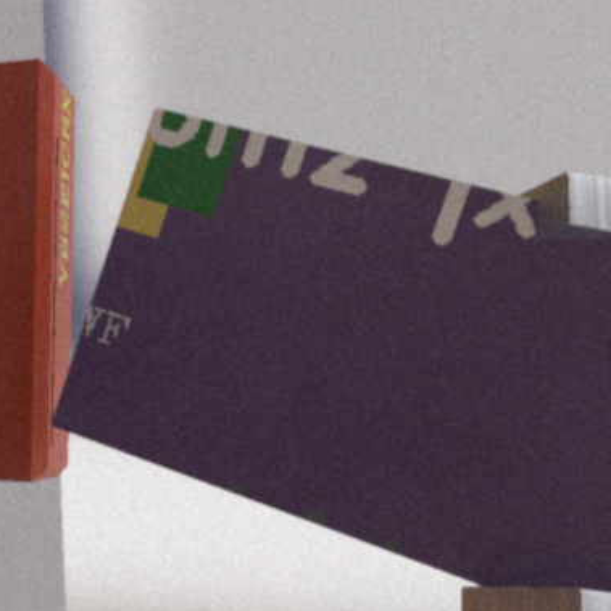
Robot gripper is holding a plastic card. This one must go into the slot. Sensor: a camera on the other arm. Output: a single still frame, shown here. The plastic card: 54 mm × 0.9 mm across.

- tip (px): (102, 269)
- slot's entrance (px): (54, 290)
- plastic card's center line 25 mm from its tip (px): (255, 316)
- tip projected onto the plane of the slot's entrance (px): (40, 270)
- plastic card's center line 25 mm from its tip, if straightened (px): (263, 265)
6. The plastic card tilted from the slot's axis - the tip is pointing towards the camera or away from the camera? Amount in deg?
2.1° away
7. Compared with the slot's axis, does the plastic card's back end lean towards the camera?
yes
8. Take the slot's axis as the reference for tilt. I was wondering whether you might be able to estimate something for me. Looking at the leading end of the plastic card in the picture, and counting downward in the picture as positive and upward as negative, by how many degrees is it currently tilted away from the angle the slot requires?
-18.1°
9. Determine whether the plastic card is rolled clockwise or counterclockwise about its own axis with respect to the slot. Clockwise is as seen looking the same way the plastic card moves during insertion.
counterclockwise
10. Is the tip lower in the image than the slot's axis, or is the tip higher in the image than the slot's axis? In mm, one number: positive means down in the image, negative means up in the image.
-3.5
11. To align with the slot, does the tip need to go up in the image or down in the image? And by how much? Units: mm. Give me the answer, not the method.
3.5 mm down
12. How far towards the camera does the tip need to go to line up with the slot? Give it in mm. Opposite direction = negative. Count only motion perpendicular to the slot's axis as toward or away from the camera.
-9.1
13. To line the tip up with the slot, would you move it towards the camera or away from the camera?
away
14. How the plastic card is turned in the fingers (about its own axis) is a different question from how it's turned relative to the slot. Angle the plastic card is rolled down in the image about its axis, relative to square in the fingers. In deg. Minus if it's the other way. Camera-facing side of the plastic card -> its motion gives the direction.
14.9
